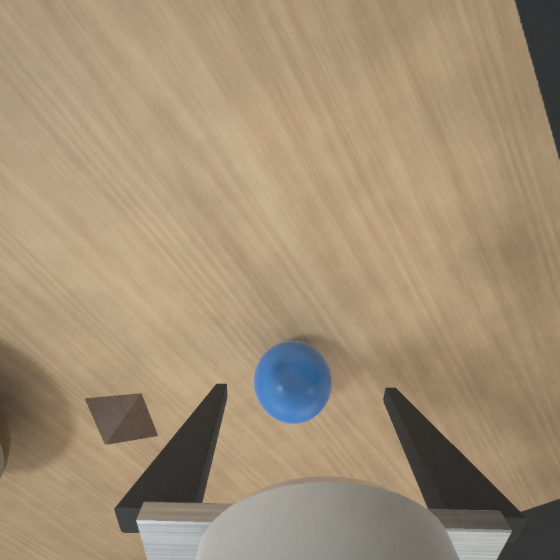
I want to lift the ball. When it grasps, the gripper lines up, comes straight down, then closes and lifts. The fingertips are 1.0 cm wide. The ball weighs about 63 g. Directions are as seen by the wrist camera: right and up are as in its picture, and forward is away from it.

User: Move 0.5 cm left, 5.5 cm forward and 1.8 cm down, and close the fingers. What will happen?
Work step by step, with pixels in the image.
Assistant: Open fingertips: (234, 385) and (349, 388)
Their height above the table: 3.6 cm
Way in: clear.
The fingers overlap it by 2.3 cm from their tips.
Width at the pads: 5.6 cm
Once gripped, the pads press on it about 10° from head-on.
Weight: about 63 g
Center of mass: (292, 380), 0.1 cm horizontally from the middle of where it's gripped
The pads can hold that.
Answer: It's held firmly, and lifts cleanly.

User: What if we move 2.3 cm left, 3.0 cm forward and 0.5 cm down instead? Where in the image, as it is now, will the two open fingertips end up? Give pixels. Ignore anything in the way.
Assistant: (200, 379) and (330, 382)

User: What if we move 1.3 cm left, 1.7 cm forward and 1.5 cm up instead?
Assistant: (211, 353) and (351, 357)
